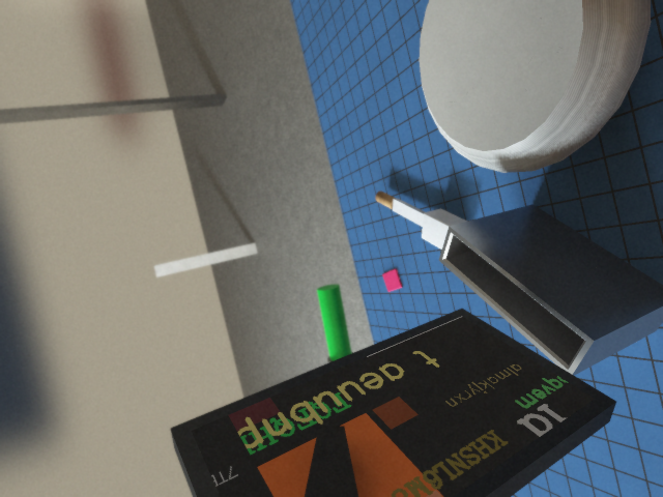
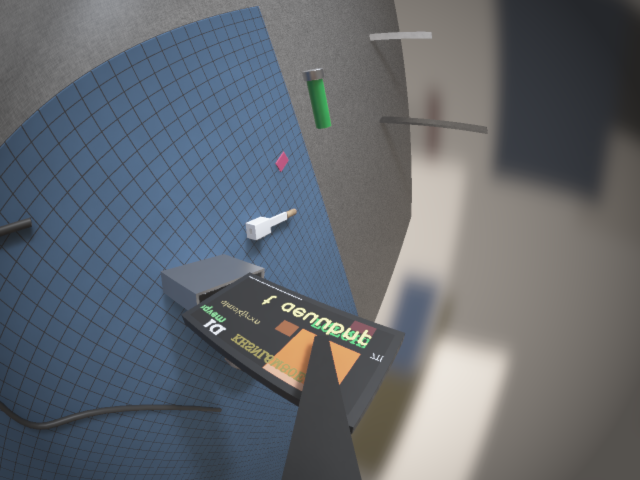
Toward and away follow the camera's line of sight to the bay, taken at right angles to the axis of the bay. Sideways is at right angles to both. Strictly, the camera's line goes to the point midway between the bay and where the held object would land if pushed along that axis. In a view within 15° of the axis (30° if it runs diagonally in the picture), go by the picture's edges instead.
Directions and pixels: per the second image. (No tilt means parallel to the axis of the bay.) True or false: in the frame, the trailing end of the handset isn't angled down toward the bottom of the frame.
False
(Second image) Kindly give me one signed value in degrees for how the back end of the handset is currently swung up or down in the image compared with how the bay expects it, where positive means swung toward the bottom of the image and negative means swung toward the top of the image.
+3°
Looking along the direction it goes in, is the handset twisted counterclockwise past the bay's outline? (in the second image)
Yes.
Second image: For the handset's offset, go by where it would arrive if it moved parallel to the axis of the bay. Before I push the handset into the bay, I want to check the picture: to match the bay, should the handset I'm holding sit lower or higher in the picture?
higher
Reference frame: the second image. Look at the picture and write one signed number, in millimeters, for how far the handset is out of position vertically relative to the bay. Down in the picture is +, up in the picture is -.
+9.4 mm
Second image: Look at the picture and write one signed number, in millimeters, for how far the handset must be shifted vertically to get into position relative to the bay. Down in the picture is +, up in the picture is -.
-9.4 mm
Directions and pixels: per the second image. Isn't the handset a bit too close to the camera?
Yes
